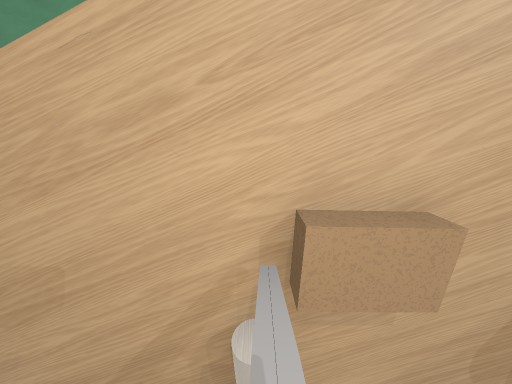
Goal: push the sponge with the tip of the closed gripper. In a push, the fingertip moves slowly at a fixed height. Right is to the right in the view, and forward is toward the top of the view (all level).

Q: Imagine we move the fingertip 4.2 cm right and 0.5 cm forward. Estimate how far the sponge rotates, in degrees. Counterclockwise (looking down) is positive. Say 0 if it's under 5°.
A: 0
